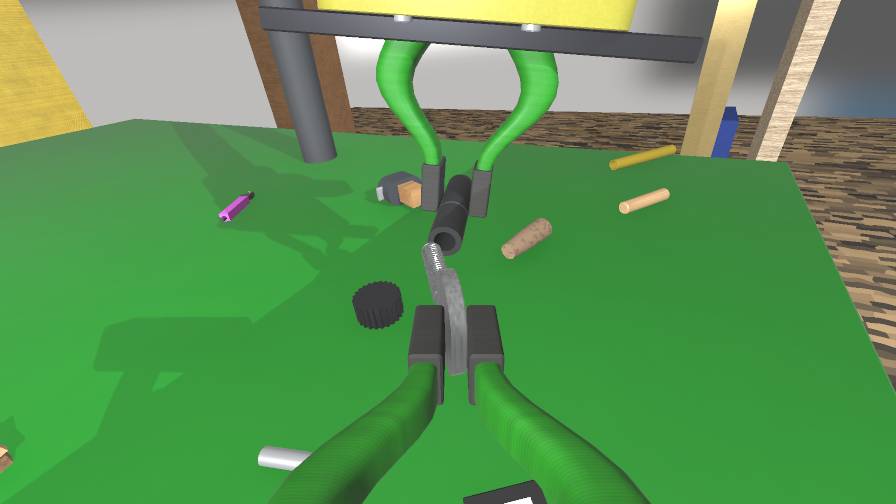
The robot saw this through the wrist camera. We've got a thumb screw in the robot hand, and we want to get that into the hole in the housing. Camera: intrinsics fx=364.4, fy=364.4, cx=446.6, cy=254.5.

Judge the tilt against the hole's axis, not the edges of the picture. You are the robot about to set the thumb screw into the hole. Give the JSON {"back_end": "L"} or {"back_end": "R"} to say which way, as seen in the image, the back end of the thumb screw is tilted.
{"back_end": "R"}

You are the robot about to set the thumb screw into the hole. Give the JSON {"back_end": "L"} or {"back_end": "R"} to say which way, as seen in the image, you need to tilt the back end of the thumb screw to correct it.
{"back_end": "L"}

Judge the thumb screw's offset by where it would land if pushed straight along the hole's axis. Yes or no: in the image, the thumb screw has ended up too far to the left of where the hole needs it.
Yes

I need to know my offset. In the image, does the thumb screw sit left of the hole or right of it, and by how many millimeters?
Left of it, 3.3 mm

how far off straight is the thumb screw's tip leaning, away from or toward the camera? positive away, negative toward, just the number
+6°

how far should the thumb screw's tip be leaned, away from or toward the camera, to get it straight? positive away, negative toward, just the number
-6°

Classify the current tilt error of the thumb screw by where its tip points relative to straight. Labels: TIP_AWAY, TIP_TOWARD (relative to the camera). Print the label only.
TIP_AWAY
